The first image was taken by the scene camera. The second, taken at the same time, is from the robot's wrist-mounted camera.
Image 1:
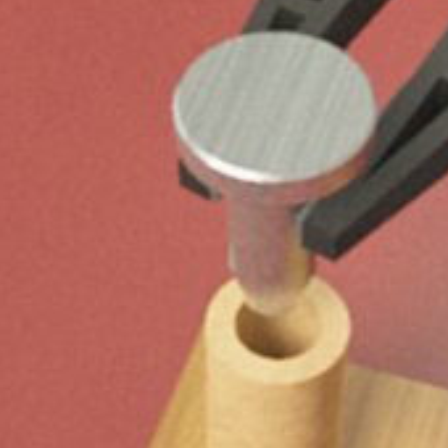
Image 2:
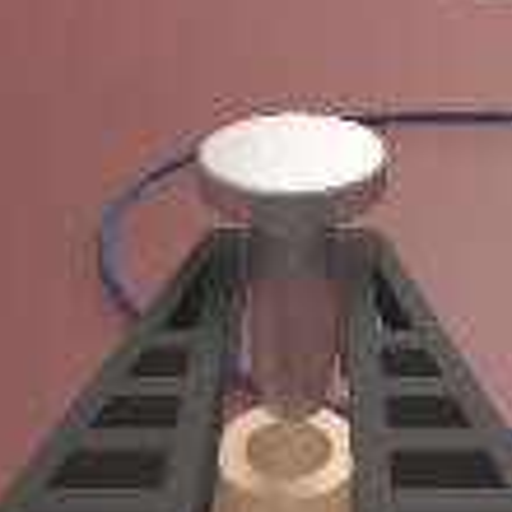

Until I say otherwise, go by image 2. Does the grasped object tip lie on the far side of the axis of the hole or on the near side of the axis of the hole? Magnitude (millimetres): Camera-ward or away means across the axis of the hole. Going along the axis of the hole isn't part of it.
Far side, 0.1 mm
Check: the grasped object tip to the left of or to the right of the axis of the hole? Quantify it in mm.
Right, 0.7 mm
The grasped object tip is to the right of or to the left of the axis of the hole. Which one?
Right
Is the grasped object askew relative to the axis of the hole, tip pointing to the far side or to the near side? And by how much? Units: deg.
Near side, 1°
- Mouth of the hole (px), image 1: (277, 324)
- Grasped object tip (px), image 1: (273, 290)
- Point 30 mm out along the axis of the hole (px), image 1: (282, 166)
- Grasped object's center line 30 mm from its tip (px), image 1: (274, 129)
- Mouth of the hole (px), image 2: (288, 448)
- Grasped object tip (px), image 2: (293, 404)
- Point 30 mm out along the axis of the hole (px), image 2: (286, 236)
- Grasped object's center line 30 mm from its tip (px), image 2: (292, 185)
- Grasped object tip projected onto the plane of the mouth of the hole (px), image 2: (294, 447)
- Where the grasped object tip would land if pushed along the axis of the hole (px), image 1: (272, 322)
